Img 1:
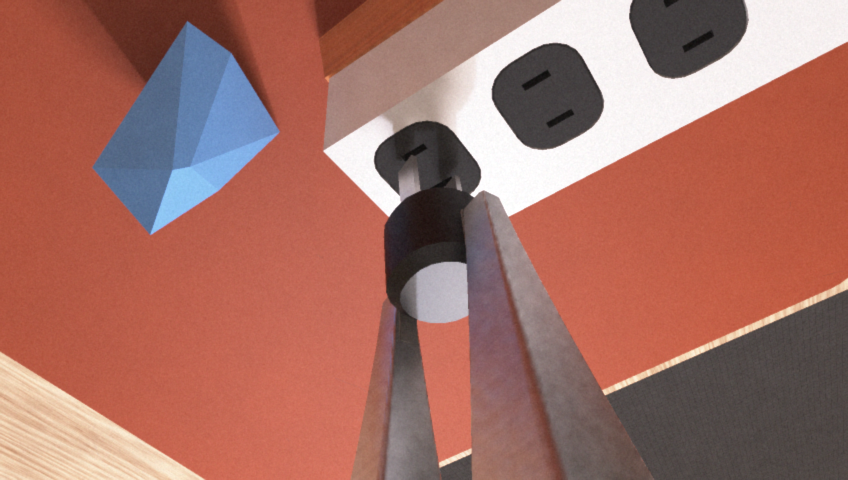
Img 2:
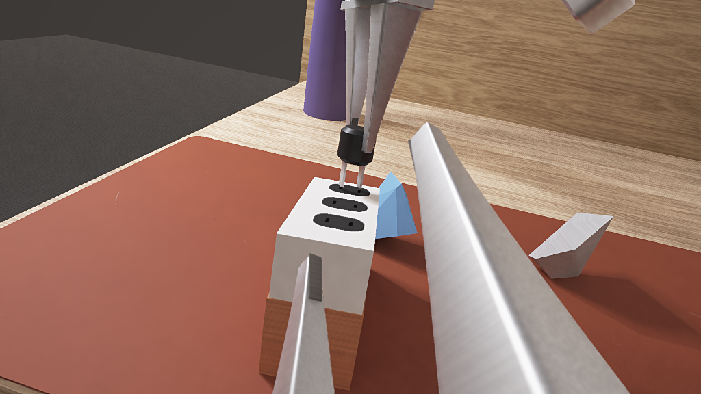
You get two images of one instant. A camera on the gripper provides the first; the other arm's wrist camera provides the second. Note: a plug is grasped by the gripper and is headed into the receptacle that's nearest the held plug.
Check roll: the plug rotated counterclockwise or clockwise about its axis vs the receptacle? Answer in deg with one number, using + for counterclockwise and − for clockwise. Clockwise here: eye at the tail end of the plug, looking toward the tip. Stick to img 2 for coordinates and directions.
23.7

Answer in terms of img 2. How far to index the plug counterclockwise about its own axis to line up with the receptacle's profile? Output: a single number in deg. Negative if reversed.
-23.7
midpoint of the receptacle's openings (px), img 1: [428, 169]
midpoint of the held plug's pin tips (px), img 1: [428, 174]
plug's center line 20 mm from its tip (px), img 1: [435, 228]
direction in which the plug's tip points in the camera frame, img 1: [-0.07, -0.69, 0.72]
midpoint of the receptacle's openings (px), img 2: [349, 189]
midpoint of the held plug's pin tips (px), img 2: [349, 187]
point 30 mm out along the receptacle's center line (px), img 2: [356, 145]
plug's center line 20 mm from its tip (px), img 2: [354, 158]
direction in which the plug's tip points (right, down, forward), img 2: [-0.16, 0.94, 0.29]
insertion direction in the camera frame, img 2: [-0.16, 0.95, 0.28]
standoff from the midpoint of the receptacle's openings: 1.9 mm
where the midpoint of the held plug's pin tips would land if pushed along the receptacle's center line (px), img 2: [349, 189]
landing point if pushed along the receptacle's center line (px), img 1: [428, 169]
